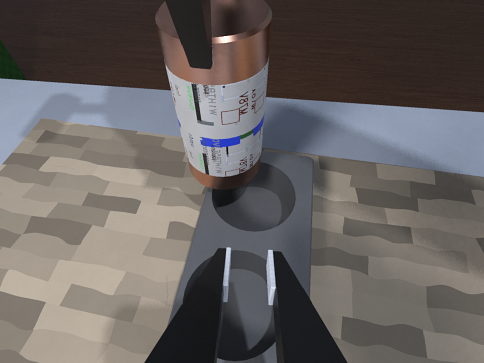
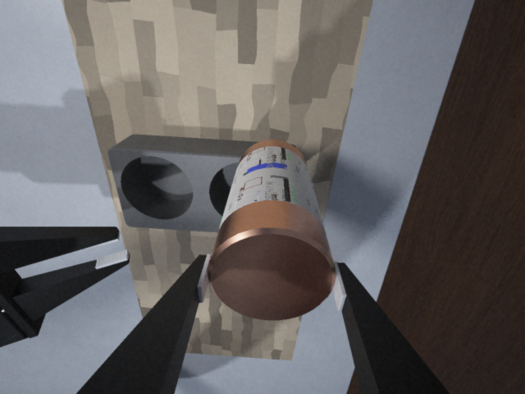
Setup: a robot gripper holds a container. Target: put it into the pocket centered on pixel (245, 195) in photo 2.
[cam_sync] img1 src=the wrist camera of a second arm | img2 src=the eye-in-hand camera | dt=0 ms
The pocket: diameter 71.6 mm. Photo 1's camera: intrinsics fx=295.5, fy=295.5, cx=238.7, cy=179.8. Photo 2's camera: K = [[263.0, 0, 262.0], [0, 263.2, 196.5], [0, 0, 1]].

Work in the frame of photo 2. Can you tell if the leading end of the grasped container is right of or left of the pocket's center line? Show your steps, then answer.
Leading end at [272, 172], pocket at [245, 195]
Gap along the axis ≈ 7.5 mm
Pushed straight in, it lands at [272, 169]
Its miss has a component of 24.2 px right
Scale that way ≈ 1.03 px/mm
Offset = 24.2 / 1.03 = 23.5 mm
So: Right
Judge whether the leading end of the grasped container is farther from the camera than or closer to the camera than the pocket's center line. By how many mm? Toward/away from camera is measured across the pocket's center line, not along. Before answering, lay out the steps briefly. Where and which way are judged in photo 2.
Photo 2: leading end at [272, 172], pocket at [245, 195]
Photo 1: leading end at [224, 161], pocket at [253, 193]
Let g be the gap along the axis, d the offset away from photo 2's camera, and s the offset to the right in photo 2
s ≈ 23.4 mm
In photo 2 it looks -24.8 mm out along the axis: 0.5 g + 0.86 d - 0.08 s = -24.8
In photo 1 it looks 27.1 mm out along the axis: 0.56 g - 0.12 d + 0.82 s = 27.1
Solving: g = 7.5 mm, d = -31.0 mm
So: 31.0 mm closer
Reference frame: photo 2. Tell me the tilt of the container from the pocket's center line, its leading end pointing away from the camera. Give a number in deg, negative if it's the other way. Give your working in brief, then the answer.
If it were straight, the container would be seen about 25° from end-on
It's seen about 25° from end-on
Its rear end leans 25 - 25 = 0°
So: 0
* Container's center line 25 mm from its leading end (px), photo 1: [223, 141]
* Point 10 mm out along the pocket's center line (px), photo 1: [254, 186]
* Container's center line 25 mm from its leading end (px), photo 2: [272, 185]
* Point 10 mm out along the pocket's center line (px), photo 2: [244, 200]
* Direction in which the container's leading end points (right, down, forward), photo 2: [0.04, -0.50, 0.87]
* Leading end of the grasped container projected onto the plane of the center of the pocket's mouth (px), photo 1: [225, 166]
